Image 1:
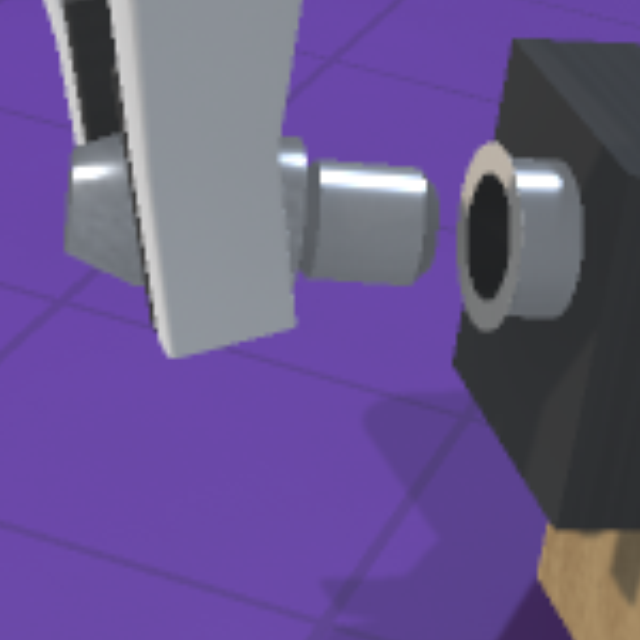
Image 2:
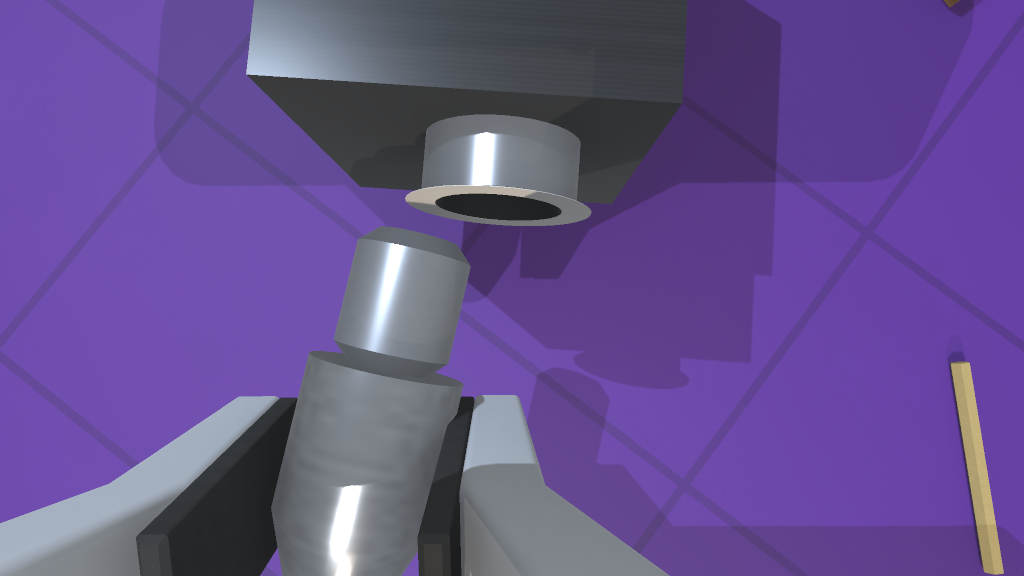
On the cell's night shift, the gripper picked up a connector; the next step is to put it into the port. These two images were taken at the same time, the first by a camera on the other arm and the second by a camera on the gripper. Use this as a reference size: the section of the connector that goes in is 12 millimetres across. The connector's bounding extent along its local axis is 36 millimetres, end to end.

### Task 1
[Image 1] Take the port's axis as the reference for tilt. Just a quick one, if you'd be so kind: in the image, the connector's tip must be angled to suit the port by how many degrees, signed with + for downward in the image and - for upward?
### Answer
-3°
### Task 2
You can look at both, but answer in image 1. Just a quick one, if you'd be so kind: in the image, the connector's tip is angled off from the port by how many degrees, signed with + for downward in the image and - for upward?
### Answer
+3°
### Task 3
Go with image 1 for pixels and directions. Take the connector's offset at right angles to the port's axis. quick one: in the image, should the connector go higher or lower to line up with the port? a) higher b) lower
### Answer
b
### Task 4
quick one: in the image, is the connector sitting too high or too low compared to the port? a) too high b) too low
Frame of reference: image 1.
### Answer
a
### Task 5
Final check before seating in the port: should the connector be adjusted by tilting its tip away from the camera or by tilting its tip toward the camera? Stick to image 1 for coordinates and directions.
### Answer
It should be adjusted by tilting its tip 8° away from the camera.
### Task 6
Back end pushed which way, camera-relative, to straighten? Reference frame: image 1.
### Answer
Toward the camera.
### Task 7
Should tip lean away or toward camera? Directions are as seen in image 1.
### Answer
away
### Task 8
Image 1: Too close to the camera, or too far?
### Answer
Too far.
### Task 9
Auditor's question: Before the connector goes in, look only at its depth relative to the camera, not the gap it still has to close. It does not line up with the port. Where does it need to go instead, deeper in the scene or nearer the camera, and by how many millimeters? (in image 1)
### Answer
Nearer the camera, 8.8 mm
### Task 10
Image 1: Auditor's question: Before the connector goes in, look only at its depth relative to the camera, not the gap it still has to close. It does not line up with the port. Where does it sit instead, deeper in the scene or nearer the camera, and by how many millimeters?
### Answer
Deeper in the scene, 8.8 mm
